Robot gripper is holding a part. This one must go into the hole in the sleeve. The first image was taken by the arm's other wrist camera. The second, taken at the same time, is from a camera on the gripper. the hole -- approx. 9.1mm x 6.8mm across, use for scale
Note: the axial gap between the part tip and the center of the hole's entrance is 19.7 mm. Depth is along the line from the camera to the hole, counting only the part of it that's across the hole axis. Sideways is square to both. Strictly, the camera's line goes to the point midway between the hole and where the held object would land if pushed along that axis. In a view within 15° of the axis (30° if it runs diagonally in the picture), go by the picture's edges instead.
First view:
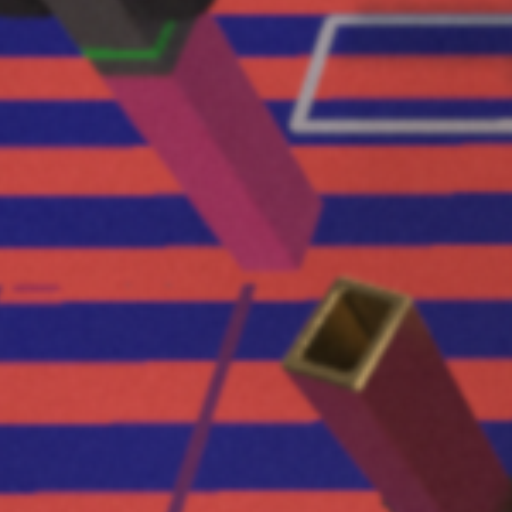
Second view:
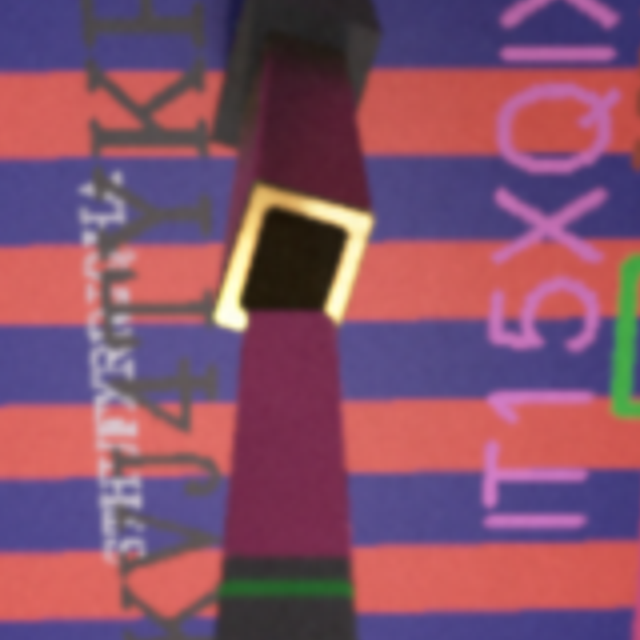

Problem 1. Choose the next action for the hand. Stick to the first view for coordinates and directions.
Turn the part 16 degrees clockwise, as seen from its back end. Then guide it straight in.
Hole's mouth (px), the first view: [345, 329]
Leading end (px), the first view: [283, 236]
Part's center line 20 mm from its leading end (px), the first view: [204, 115]
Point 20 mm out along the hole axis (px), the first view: [284, 235]
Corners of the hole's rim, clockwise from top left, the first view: [340, 287], [393, 302], [351, 374], [296, 357]
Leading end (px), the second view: [289, 369]
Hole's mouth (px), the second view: [293, 269]
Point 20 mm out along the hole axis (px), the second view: [292, 371]
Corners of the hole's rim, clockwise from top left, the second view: [267, 203], [352, 227], [318, 333], [234, 311]
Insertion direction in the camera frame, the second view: [-0.04, -0.36, 0.93]
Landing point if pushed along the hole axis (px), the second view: [290, 269]
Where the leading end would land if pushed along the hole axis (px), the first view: [344, 329]
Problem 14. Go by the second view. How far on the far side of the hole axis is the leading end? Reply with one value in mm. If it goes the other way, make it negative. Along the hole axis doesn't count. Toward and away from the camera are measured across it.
0
